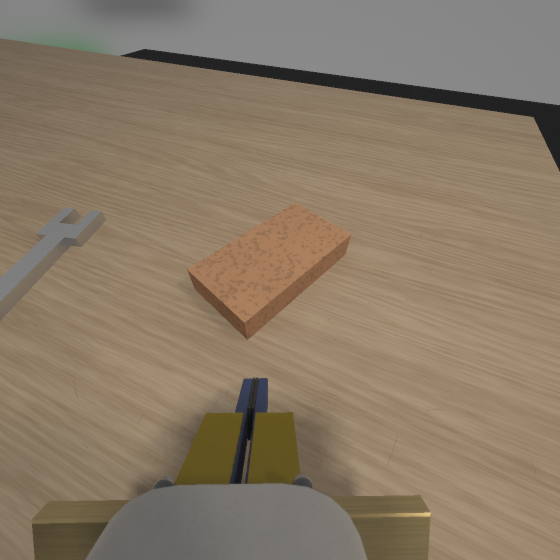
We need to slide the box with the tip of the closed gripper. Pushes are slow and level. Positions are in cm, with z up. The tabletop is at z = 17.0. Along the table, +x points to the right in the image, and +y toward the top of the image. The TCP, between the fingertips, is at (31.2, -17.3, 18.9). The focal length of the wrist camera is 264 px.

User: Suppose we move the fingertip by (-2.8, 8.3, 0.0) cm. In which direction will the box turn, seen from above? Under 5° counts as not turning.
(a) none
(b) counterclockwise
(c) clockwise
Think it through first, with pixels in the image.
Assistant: The push goes from (255, 390) to (224, 274).
In the image, it goes mostly up.
The center of mass is at (274, 261). Projected to the push's height, it's at (274, 255).
The push's line passes left of the center of mass.
Pushing up, left of the center of mass, turns it clockwise.
Answer: c

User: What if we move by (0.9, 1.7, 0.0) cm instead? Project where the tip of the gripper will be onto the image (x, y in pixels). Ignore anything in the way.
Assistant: (272, 359)

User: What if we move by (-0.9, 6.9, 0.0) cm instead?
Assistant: (248, 289)
